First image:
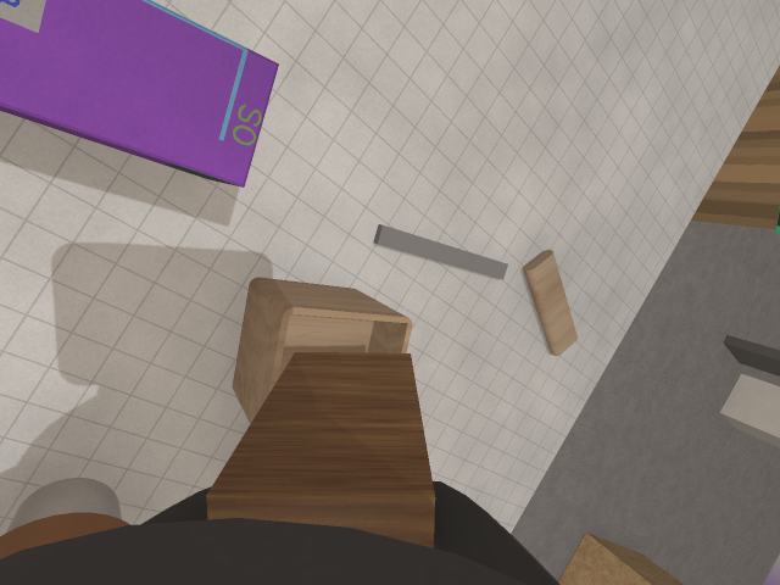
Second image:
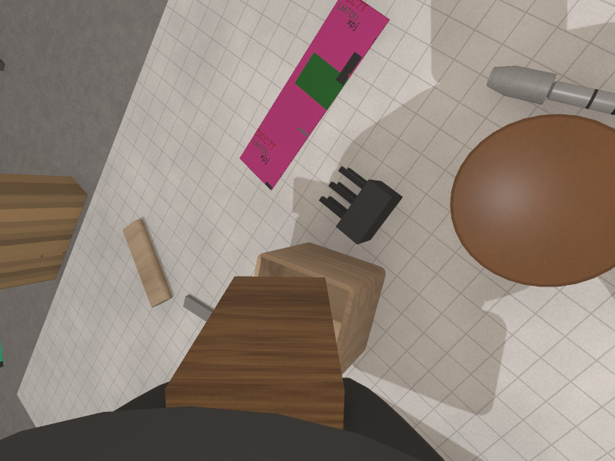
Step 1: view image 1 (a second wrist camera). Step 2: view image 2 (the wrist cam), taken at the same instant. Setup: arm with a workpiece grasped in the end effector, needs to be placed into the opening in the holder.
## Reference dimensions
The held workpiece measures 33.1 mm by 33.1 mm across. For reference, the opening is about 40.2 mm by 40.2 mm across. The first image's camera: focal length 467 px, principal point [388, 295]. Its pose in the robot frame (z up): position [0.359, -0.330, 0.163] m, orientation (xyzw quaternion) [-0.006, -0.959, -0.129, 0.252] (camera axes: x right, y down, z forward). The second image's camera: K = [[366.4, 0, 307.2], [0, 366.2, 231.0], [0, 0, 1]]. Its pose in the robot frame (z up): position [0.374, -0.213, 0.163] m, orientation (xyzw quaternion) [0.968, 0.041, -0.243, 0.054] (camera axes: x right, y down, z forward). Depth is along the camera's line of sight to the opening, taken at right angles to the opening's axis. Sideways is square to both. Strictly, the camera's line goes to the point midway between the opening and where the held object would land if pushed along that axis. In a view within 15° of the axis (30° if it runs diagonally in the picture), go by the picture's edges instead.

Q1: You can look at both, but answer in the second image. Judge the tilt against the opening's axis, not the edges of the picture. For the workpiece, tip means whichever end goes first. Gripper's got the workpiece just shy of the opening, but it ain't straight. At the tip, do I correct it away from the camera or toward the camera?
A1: Toward
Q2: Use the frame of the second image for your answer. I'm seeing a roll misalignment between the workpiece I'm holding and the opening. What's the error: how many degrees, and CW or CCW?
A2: 11° CCW
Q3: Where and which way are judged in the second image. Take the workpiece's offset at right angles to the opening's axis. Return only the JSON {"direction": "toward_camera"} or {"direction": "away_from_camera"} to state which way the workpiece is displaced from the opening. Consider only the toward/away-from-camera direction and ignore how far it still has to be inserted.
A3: {"direction": "toward_camera"}
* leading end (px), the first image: [352, 406]
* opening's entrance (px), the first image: [340, 380]
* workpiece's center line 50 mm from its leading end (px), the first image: [334, 519]
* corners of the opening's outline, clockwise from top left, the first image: [290, 313], [408, 323], [382, 436], [266, 444]
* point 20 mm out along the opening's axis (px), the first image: [369, 409]
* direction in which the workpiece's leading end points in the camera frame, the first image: [-0.01, -0.19, 0.98]
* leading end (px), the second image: [279, 319]
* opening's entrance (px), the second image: [292, 319]
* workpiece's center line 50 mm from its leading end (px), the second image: [265, 407]
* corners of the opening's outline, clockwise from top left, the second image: [261, 257], [349, 291], [325, 386], [244, 343]
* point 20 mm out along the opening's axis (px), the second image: [263, 336]
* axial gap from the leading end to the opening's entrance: 1.06 cm
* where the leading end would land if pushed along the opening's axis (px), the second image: [294, 311]
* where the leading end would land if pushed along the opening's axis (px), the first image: [338, 391]
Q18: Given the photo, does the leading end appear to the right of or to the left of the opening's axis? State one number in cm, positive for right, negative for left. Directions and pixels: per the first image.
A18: -0.28
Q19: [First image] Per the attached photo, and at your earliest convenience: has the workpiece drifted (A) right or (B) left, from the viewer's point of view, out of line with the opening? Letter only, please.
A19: B
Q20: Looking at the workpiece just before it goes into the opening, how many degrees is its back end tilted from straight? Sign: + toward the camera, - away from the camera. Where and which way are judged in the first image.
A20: +22°
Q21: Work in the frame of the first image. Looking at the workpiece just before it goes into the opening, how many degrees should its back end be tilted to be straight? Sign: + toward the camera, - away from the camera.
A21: -22°
